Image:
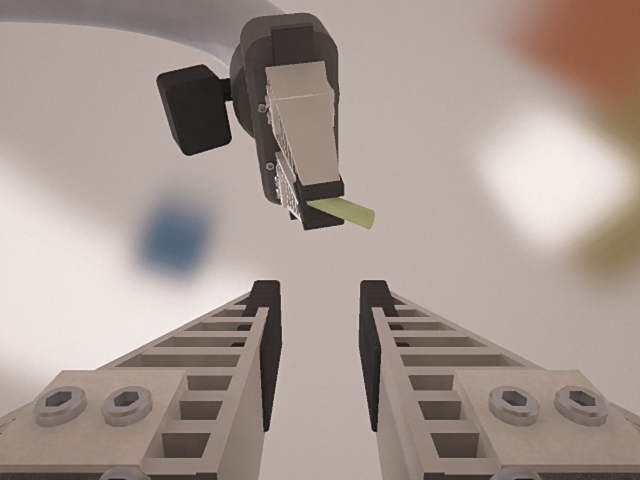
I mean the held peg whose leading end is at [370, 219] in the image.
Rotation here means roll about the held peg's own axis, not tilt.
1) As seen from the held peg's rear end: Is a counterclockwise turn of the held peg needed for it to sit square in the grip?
yes
